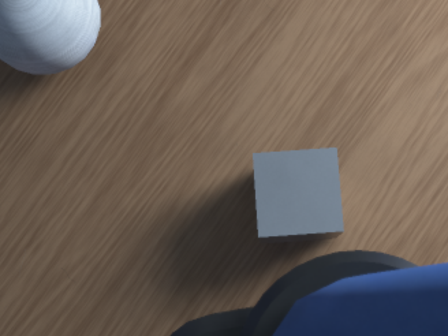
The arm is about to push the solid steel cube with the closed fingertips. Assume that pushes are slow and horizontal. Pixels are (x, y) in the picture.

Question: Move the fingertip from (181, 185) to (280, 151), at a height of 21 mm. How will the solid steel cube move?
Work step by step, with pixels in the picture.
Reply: In the picture, it goes mostly right.
The center of mass is at (296, 197).
The push's line passes above the center of mass.
Pushing right, above the center of mass, turns it clockwise.
Answer: It slides, and turns clockwise by about 35° (seen from above).
